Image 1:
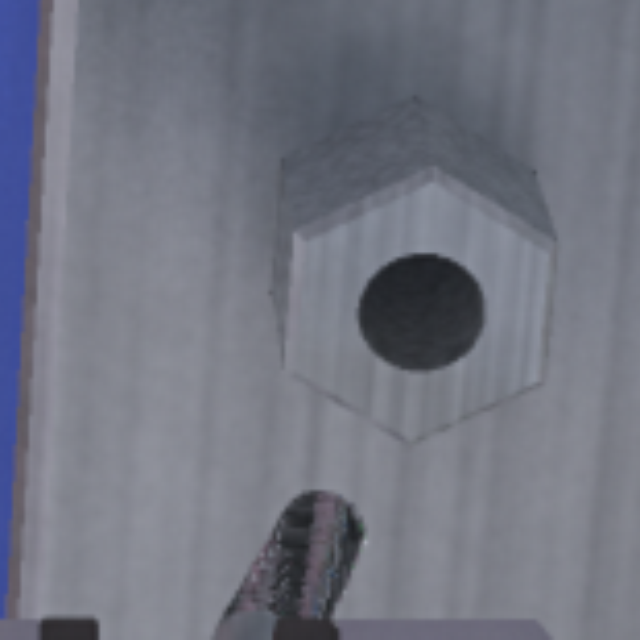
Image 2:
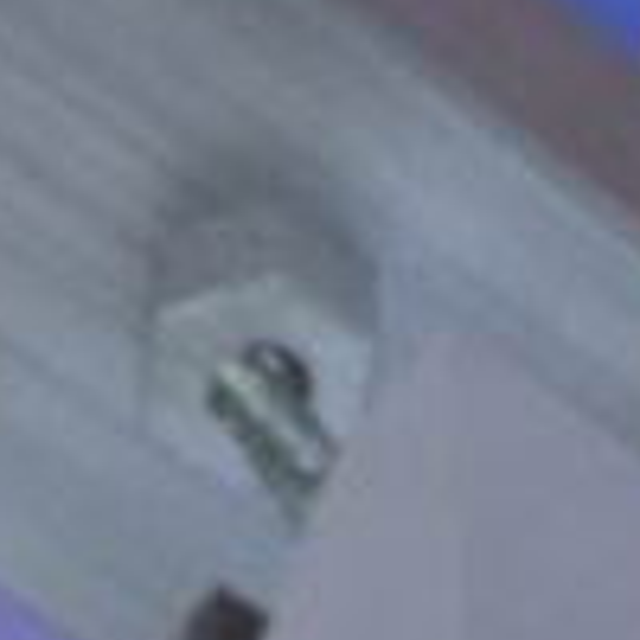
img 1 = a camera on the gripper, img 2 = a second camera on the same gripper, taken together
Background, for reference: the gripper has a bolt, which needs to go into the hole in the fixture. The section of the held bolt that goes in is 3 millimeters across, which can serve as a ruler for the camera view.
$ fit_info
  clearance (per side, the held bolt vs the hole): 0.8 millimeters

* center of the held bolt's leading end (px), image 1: [322, 532]
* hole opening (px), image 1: [421, 312]
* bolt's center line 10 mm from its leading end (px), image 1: [273, 626]
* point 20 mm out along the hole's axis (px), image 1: [491, 605]
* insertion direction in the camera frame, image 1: [0.00, -0.26, 0.97]
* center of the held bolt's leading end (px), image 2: [242, 380]
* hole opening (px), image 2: [259, 389]
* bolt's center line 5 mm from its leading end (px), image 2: [285, 442]
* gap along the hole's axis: 8 mm
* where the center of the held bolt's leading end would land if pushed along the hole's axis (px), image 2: [241, 270]
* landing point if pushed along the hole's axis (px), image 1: [304, 416]
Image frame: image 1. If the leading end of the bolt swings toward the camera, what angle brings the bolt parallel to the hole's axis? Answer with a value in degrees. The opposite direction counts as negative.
+15
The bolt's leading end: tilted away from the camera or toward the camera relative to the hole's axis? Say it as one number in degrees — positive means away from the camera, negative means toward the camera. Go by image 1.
+15
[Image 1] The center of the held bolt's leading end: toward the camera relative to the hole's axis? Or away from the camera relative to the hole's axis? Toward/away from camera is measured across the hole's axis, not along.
away
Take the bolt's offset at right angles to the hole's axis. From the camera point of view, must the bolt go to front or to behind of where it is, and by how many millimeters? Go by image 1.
To front, 3 mm
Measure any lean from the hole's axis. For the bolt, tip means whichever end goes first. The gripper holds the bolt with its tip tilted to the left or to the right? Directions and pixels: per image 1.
The tip is tilted to the right.
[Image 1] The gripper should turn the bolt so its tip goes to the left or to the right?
So the tip goes to the left.
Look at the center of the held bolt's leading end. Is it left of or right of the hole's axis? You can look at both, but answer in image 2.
left
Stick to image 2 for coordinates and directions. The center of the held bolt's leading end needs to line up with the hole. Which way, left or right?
right
